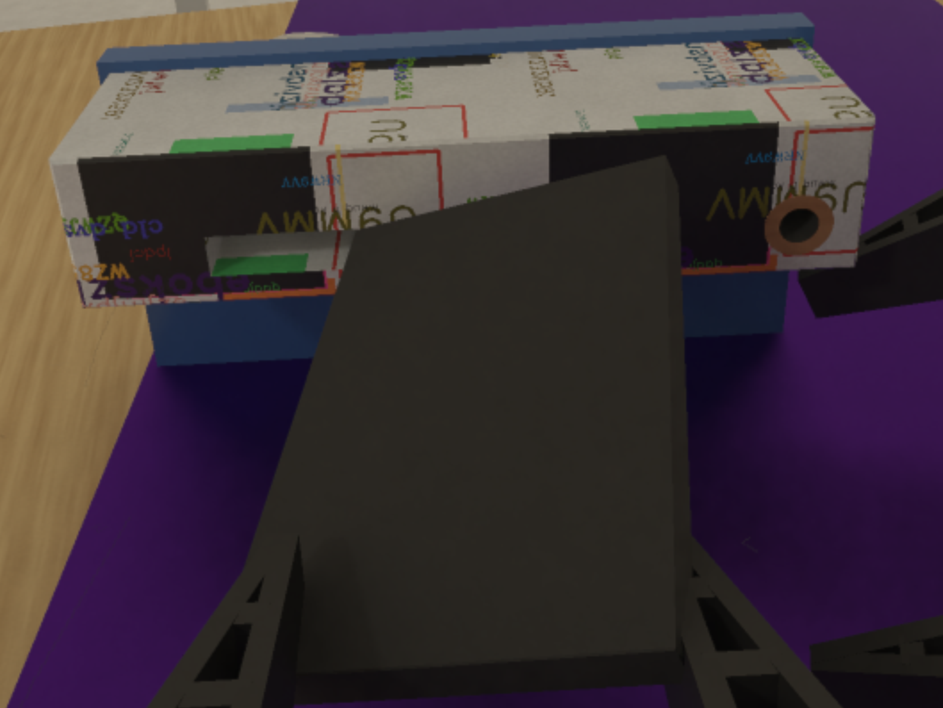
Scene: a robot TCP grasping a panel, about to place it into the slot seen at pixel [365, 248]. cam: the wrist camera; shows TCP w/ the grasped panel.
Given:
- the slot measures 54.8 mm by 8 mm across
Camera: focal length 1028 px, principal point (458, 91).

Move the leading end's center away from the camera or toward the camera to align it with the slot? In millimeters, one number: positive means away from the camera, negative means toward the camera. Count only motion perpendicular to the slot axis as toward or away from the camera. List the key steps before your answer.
Leading end at (509, 208), slot at (365, 248)
Gap along the axis ≈ 10.2 mm
Pushed straight in, it lands at (505, 177)
Its miss has a component of 68.2 px toward the camera
Scale that way ≈ 5.06 px/mm
Offset = 68.2 / 5.06 = 13.5 mm
So: +13.5
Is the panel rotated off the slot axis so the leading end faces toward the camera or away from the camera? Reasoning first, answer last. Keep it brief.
If it were straight, the panel would be seen about 31° from end-on
It's seen about 42° from end-on
Its rear end leans 42 - 31 = 11° away from the camera, so its leading end points toward the camera
So: Toward
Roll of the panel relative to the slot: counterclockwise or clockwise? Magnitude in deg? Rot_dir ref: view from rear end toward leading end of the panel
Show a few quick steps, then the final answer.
Across its leading end, its midline runs from (365, 242) to (671, 169)
Matched to the slot, that would run from (348, 198) to (679, 218)
So it's rolled about 21° counterclockwise
So: Counterclockwise, 21 deg
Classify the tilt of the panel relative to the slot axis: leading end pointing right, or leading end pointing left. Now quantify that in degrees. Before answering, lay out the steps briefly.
Leading end at (509, 208)
50 mm back along its center line: (465, 485)
If it were straight, that would be at (542, 429)
The difference has a component of 75.6 px left
At about 8.47 px/mm, that's 75.6 / 8.47 = 8.9 mm
Its rear end leans asin(8.9 / 50) = 10° that way, so its leading end points right
So: Right, 10 deg
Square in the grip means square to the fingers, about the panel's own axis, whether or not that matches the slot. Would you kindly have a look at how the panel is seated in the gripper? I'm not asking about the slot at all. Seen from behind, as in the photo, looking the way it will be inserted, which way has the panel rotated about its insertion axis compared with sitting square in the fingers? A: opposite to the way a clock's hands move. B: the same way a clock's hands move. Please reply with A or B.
A
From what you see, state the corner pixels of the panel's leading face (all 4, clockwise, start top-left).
(356, 229), (665, 154), (678, 185), (373, 255)
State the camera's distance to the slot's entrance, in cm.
18.1 cm
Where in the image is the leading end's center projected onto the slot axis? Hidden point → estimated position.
(362, 282)
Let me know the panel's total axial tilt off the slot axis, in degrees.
16 deg
